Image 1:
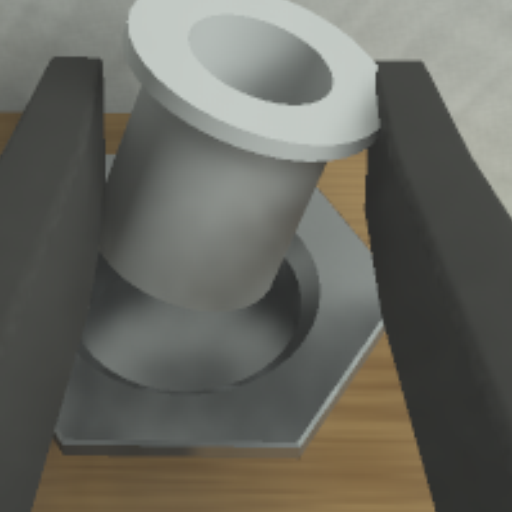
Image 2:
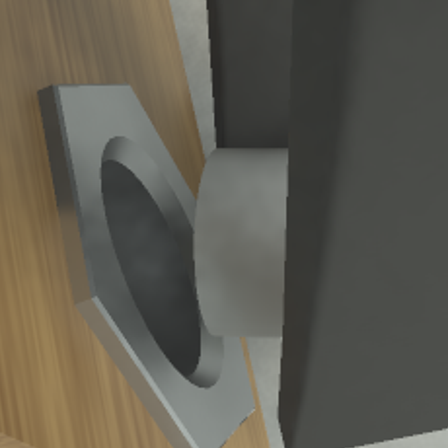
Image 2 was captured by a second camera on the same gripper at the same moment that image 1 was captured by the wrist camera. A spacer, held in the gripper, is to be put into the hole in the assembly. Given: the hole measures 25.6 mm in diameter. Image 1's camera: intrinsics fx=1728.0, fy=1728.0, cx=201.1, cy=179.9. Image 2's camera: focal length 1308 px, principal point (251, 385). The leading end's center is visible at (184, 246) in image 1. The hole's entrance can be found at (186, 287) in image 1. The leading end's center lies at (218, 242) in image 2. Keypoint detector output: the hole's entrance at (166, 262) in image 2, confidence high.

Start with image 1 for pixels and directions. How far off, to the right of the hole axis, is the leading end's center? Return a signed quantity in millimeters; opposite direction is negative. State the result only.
0
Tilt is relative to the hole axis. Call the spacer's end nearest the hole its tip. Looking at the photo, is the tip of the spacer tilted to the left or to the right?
To the left.
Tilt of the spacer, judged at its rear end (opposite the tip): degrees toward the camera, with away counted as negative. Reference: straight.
-10°
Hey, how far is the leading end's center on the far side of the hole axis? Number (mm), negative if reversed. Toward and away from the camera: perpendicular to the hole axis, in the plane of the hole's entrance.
0
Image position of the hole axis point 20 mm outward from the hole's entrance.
(184, 159)
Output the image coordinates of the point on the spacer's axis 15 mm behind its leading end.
(228, 137)
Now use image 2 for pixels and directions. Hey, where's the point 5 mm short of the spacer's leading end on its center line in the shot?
(262, 243)
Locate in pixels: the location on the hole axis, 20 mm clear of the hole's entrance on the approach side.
(332, 199)
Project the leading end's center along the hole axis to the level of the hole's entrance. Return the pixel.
(167, 262)
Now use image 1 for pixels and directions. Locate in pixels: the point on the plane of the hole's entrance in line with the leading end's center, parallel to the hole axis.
(184, 284)
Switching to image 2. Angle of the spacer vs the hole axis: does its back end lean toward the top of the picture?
No
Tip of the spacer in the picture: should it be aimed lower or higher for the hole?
lower
